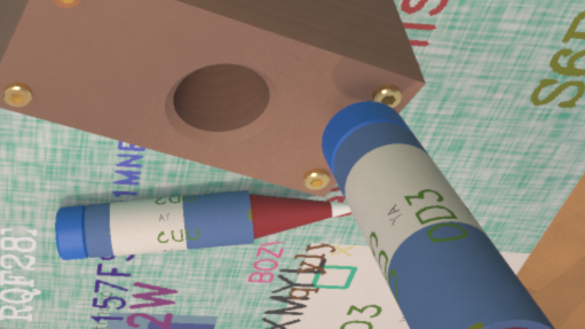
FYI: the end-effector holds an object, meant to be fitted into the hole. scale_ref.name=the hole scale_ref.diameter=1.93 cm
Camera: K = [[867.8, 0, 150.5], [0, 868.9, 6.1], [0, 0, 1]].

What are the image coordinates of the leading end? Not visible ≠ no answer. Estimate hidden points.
[362, 137]

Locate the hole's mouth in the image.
[222, 105]

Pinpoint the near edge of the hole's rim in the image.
[212, 71]

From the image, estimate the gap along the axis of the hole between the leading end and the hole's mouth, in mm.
14

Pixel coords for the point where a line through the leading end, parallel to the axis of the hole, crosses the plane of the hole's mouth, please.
[347, 83]

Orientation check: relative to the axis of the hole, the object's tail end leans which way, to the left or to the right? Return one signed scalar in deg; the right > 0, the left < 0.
7

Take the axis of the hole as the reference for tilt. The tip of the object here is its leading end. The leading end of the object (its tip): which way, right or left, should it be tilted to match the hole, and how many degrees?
Right, 7°

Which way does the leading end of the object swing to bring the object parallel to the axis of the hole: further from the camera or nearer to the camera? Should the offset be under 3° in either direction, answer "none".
nearer

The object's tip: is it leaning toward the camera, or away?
away
